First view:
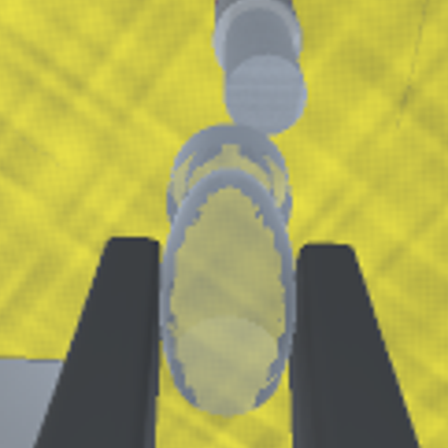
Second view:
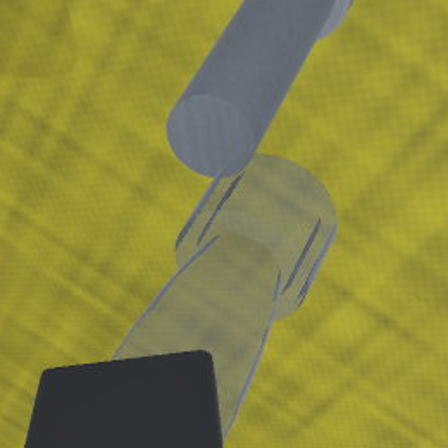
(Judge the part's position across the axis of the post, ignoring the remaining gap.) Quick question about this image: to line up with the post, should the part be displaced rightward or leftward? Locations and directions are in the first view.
It should be displaced rightward.
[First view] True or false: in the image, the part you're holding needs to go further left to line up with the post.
False
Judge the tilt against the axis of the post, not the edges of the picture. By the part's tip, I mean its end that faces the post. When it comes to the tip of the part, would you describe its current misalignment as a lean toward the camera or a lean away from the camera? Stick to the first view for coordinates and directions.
Away
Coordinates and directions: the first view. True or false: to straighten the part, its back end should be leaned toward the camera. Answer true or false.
false
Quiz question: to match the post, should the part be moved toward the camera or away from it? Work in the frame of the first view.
Toward it
